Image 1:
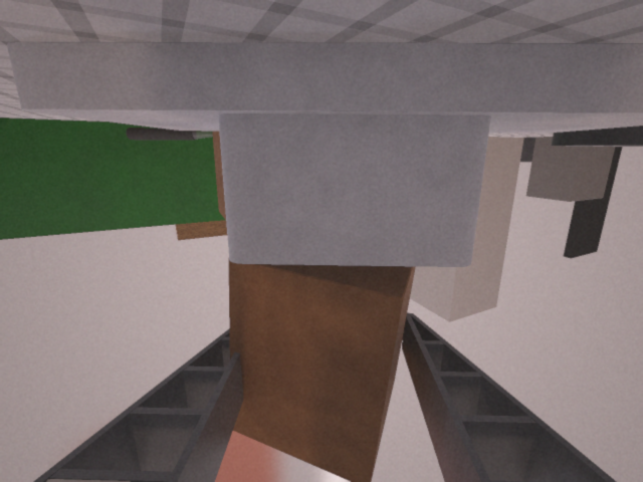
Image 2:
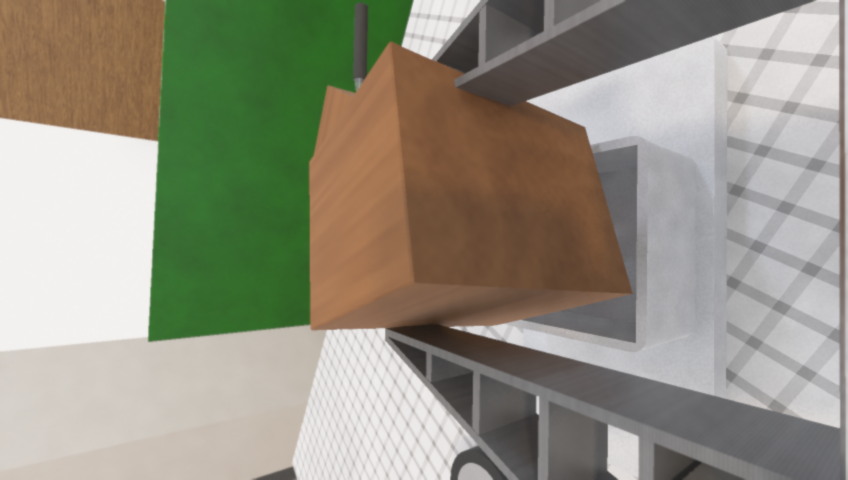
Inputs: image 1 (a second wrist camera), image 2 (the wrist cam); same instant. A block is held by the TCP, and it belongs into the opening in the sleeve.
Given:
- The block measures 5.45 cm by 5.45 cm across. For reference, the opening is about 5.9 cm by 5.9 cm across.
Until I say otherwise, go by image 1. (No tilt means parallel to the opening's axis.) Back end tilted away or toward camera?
away
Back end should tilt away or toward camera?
toward
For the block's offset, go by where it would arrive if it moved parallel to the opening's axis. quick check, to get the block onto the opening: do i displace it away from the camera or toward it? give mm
toward the camera, 1.6 mm
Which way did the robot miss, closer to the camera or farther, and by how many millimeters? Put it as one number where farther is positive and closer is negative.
+1.6 mm
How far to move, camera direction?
1.6 mm toward the camera.
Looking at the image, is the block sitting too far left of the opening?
Yes
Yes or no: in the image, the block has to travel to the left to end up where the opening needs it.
No
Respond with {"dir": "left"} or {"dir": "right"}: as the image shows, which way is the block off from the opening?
{"dir": "left"}
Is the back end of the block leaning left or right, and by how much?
Left, 4°
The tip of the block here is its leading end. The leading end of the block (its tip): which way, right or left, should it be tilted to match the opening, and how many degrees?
Left, 4°
